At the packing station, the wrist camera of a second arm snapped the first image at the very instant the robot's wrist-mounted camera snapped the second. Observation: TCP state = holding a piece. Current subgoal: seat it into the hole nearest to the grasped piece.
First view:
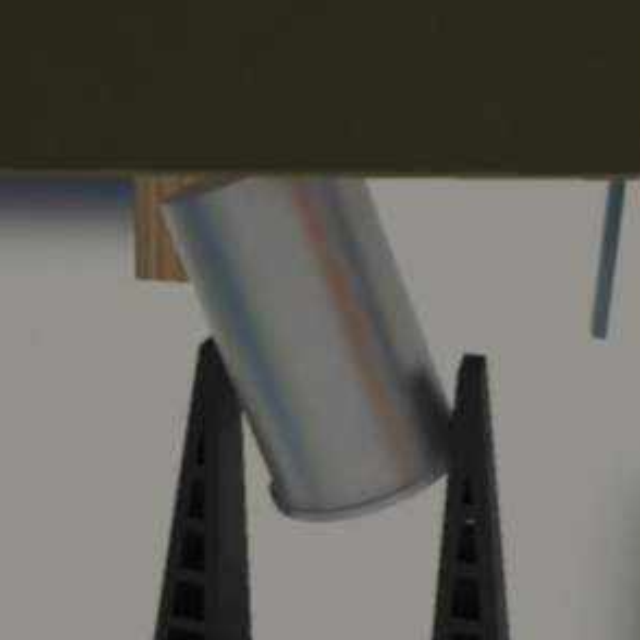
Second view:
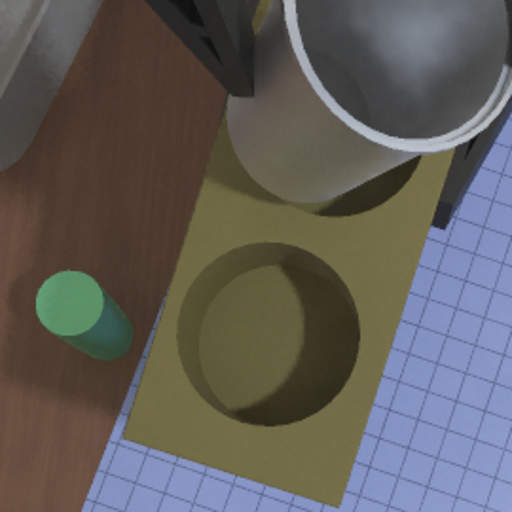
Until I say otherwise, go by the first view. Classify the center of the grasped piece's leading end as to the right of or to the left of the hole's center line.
Left
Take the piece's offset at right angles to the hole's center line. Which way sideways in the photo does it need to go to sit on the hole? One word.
right
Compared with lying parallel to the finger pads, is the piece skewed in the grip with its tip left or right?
Left
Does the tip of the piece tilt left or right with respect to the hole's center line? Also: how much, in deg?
22 degrees left
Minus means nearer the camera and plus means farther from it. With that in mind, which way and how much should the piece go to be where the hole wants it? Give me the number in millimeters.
-6.8 mm
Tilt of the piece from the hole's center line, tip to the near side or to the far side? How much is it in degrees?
1 degree to the far side
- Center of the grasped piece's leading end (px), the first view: (251, 165)
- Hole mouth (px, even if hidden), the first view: (282, 106)
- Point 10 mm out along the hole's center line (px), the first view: (282, 165)
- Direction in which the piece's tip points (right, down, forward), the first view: [-0.36, -0.86, -0.36]
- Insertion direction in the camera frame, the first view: [0.01, -0.92, -0.40]
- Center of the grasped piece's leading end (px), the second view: (302, 124)
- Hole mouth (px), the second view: (335, 123)
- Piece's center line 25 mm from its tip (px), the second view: (334, 92)
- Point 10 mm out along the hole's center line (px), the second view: (333, 107)
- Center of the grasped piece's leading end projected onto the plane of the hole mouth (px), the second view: (306, 141)
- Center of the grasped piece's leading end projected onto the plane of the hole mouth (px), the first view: (250, 103)
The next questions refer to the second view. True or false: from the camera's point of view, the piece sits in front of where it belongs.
True
